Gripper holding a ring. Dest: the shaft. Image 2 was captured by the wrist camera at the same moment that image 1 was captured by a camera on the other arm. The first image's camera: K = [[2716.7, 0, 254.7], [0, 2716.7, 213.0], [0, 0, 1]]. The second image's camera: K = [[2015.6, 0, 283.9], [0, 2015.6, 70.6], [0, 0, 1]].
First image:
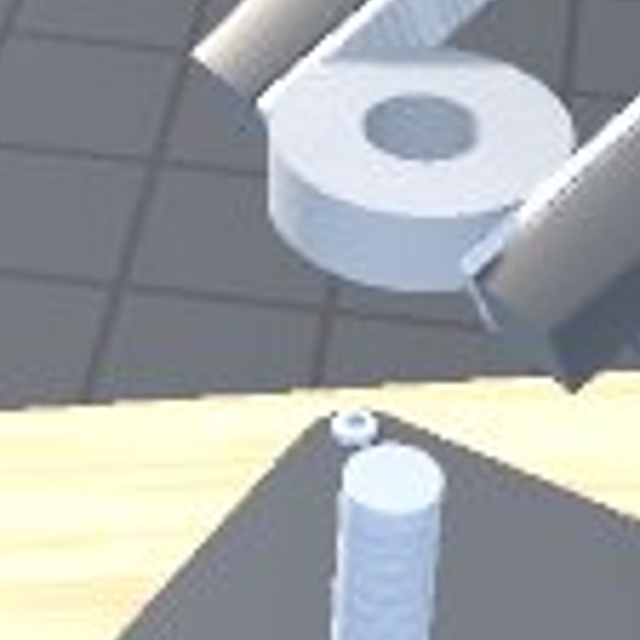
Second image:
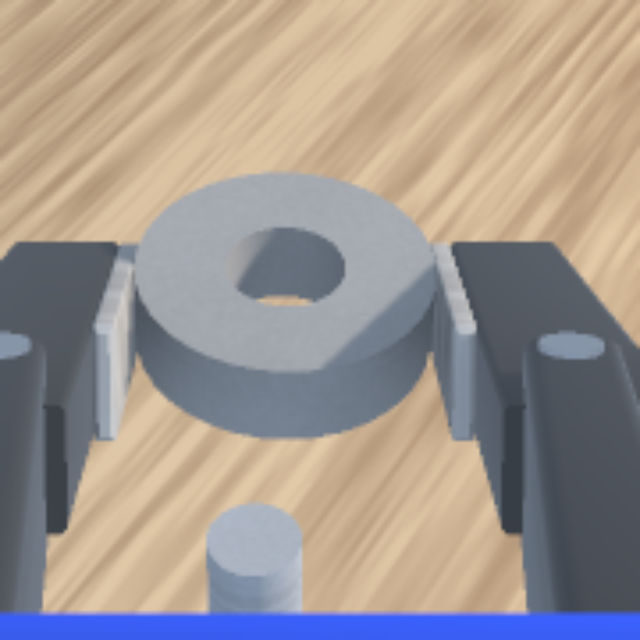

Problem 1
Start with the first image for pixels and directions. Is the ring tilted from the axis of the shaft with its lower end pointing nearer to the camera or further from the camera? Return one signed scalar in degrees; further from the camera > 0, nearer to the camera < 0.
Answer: -1.5
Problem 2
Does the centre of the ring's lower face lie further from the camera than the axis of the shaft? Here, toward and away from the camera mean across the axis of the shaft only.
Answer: yes
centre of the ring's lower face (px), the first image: (416,203)
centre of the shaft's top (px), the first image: (393,477)
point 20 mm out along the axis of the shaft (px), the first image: (406,312)
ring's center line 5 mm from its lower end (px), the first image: (419,156)
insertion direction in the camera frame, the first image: [-0.03, 0.79, 0.61]
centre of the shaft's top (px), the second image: (254,539)
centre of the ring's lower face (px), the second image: (283,335)
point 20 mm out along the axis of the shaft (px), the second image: (252,390)
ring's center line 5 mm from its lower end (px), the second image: (284,292)
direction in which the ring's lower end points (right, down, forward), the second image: [-0.03, 0.82, 0.58]
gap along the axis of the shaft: 29 mm
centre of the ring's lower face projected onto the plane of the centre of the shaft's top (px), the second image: (283,560)
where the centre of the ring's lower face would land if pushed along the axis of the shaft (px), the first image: (396,449)
